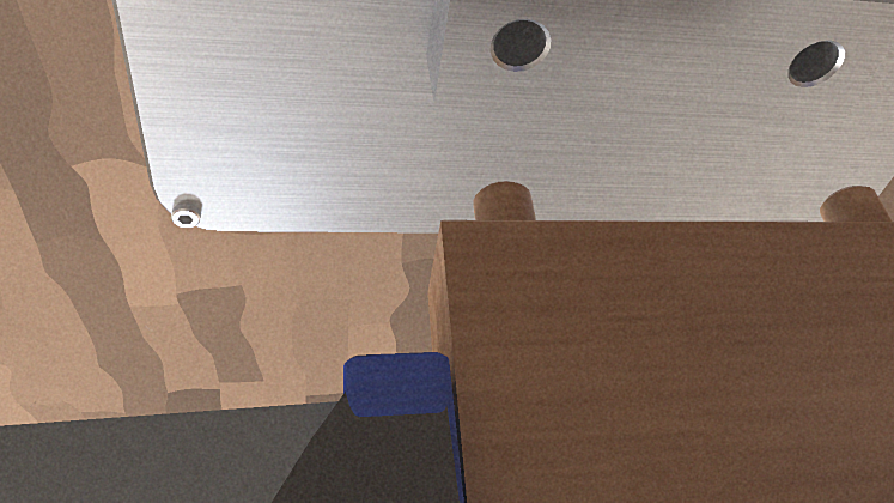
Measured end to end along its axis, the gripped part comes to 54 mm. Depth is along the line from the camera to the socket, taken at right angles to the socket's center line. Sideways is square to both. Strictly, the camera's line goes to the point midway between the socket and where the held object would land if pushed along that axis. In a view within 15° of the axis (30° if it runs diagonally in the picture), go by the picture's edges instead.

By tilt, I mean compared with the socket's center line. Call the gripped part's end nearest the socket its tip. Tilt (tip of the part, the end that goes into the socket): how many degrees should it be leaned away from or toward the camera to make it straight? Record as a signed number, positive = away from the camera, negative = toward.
5°
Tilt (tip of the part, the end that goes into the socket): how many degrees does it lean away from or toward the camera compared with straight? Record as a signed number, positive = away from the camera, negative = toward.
-5°
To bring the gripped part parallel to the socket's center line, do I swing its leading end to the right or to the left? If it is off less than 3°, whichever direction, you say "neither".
Left
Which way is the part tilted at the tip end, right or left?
Right
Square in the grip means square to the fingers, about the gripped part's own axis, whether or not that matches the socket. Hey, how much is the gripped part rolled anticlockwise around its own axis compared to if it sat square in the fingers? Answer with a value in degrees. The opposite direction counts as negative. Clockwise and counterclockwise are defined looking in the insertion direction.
-2
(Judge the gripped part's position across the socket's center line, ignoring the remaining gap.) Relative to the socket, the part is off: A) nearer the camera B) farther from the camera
B
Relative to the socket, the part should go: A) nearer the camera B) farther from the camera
A
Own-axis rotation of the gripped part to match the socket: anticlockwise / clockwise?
Clockwise
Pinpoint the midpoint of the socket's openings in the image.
x=674, y=55
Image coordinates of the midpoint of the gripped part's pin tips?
x=680, y=198
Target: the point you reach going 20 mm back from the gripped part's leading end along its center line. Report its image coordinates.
x=731, y=341
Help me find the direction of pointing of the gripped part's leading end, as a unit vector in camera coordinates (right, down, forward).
[-0.10, -0.78, 0.61]
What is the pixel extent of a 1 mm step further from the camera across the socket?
5.2
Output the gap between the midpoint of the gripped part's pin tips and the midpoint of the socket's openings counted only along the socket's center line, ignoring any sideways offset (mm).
23.6
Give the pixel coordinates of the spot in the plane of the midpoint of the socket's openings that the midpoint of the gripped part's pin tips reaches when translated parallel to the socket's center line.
x=627, y=86
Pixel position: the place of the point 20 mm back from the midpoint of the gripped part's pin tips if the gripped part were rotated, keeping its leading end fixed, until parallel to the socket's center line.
x=743, y=329
